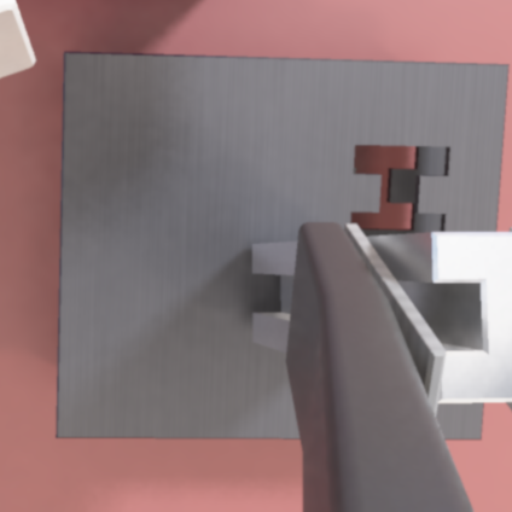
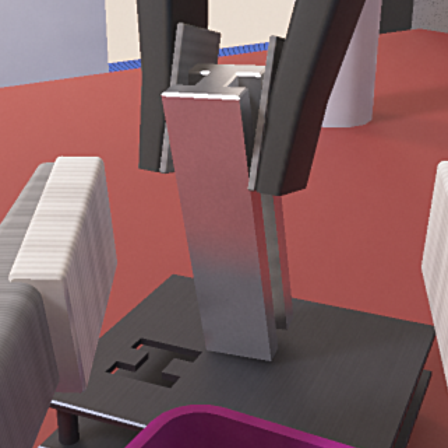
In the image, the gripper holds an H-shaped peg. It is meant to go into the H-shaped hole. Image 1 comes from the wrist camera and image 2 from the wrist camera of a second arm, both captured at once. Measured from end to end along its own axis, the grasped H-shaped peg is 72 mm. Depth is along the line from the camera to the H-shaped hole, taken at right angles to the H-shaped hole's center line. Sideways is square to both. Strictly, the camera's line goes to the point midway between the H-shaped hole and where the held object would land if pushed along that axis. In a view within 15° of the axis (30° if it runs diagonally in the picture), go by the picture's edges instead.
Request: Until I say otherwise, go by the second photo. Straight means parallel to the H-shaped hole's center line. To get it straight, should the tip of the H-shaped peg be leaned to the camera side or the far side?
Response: Lean it 8.7° to the camera side.
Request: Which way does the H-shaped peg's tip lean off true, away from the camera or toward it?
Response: Away
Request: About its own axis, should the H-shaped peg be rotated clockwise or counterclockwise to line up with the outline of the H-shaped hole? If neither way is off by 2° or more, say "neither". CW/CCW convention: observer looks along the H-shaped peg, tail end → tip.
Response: neither
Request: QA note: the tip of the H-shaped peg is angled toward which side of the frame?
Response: Right
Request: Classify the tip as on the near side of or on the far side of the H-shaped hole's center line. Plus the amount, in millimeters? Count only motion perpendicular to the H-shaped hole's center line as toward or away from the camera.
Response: Far side, 8.9 mm
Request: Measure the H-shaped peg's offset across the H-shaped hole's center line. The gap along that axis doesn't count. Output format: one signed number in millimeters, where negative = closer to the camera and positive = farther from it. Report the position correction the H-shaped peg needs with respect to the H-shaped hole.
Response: -8.9
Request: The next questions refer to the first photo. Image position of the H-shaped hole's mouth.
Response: (399, 194)
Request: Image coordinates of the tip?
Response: (299, 292)
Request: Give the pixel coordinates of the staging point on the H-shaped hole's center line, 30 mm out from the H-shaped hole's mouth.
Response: (472, 217)
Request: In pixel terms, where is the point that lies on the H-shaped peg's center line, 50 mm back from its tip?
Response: (423, 306)
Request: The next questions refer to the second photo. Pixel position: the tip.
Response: (250, 335)
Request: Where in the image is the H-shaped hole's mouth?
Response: (154, 361)
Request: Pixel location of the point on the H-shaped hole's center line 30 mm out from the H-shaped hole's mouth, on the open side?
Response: (151, 253)
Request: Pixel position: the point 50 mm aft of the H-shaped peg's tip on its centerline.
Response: (227, 167)
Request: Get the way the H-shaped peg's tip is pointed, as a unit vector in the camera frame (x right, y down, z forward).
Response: [0.10, 0.84, 0.53]
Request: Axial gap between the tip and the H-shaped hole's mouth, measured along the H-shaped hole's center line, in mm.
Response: 2.3 mm
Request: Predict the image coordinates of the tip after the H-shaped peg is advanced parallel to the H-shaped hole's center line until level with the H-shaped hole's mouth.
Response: (250, 342)
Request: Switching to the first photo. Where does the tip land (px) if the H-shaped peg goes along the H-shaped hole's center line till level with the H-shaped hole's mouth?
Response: (295, 289)
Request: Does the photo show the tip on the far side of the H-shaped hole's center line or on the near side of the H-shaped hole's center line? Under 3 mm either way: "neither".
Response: Near side
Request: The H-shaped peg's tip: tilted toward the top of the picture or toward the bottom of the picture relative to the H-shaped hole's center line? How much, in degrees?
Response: Down, 11.4°
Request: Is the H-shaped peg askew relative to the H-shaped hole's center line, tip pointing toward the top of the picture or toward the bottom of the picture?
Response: Down
